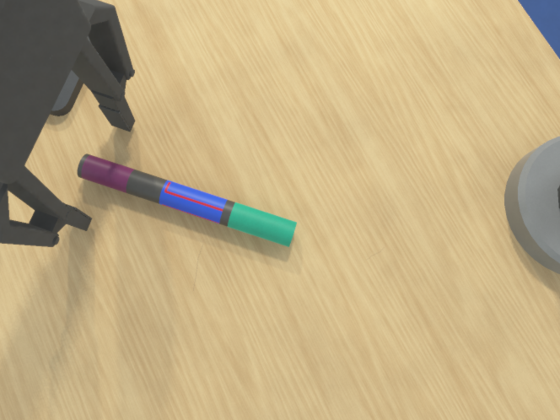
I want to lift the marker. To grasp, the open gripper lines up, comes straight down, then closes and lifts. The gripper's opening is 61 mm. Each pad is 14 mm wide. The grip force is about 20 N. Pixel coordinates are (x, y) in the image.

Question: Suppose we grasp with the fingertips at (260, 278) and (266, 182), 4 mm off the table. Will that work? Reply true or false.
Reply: true
